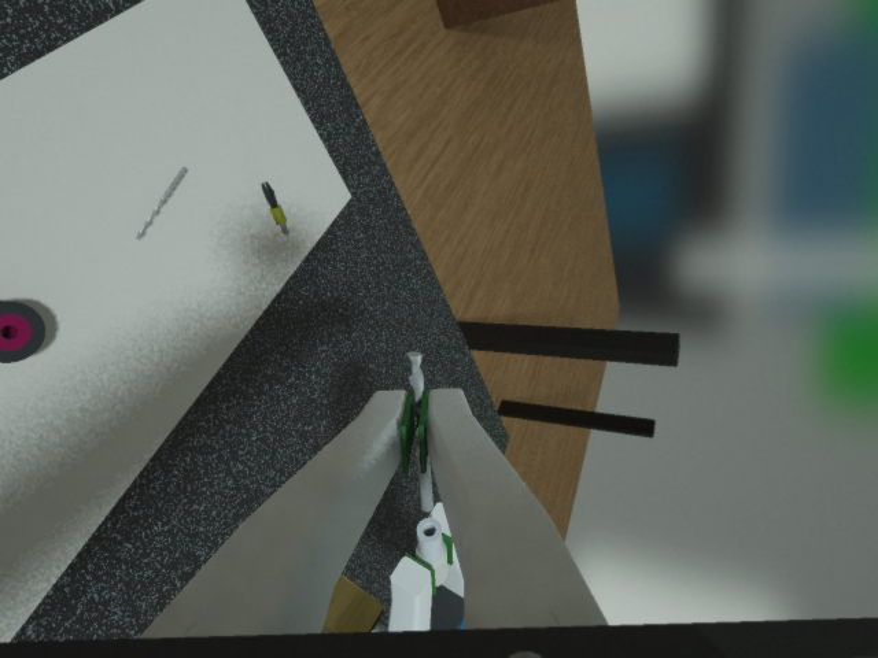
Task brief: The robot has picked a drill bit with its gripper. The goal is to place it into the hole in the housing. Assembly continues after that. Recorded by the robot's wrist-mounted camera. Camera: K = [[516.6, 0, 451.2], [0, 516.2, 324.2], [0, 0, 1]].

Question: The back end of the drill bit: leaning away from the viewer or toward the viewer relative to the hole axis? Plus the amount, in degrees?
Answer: 8° away
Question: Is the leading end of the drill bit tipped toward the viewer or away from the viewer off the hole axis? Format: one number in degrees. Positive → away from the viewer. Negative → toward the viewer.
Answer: -8
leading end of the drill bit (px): (427, 507)
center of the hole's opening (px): (429, 529)
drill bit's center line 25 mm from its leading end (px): (423, 457)
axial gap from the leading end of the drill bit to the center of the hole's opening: 16.8 mm
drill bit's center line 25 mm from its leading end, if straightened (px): (423, 468)
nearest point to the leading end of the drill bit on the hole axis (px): (427, 507)
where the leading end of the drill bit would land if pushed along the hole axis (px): (429, 529)
